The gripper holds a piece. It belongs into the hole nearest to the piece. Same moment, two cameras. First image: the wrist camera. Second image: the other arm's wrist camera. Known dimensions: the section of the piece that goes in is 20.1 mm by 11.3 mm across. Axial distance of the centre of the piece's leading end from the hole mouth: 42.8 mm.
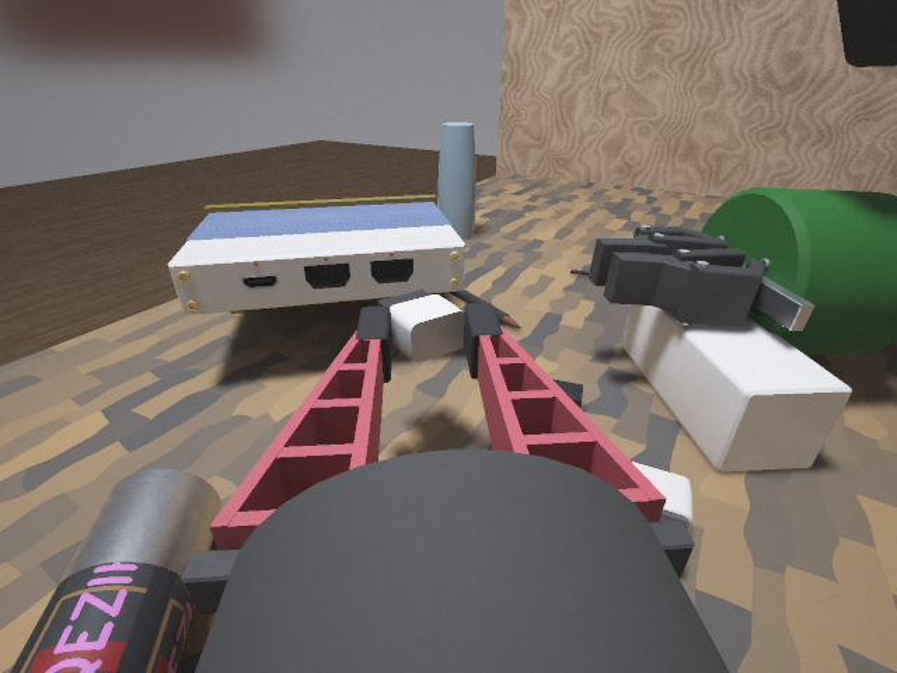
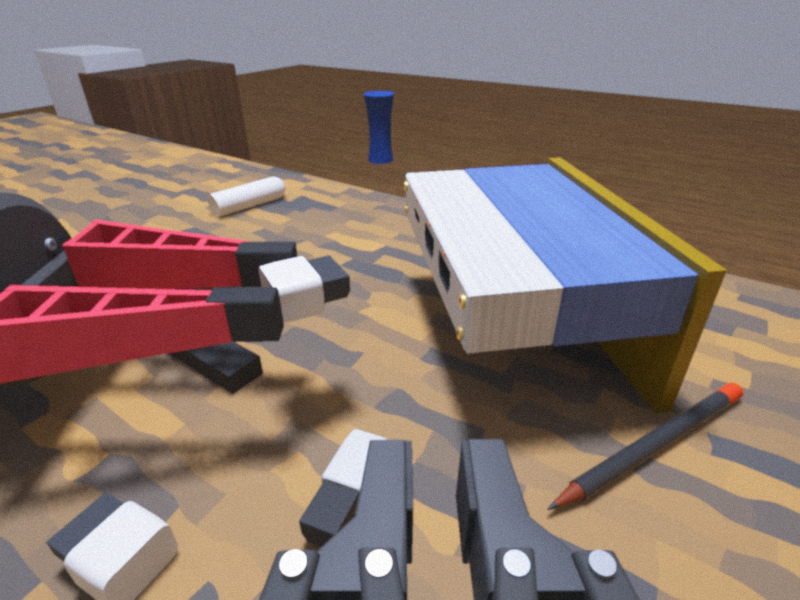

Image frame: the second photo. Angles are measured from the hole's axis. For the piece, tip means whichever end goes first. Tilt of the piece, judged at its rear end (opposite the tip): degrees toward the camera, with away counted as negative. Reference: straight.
18°

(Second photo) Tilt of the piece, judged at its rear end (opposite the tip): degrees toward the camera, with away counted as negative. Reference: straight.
18°

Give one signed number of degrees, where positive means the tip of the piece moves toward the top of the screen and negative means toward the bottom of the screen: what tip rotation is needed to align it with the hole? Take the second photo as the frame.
-9

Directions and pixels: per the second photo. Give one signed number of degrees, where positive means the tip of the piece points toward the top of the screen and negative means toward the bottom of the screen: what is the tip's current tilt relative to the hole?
9

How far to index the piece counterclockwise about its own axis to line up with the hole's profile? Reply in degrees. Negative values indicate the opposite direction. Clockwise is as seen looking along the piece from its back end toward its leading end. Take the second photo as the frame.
0
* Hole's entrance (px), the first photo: (392, 271)
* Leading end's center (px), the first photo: (401, 307)
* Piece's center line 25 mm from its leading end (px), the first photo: (433, 332)
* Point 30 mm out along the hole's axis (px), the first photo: (400, 296)
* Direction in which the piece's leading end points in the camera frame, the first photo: [-0.54, -0.40, 0.74]
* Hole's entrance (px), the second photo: (443, 272)
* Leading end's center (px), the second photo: (340, 277)
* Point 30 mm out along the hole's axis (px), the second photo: (372, 278)
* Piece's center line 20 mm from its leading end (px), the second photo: (292, 289)
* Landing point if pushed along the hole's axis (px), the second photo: (443, 268)
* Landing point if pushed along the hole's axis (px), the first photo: (389, 269)
